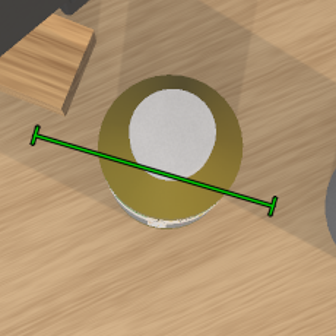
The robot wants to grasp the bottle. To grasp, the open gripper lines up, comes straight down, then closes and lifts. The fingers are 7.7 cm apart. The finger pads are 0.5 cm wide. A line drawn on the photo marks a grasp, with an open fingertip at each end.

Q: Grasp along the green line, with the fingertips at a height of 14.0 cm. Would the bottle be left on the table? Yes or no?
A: Yes
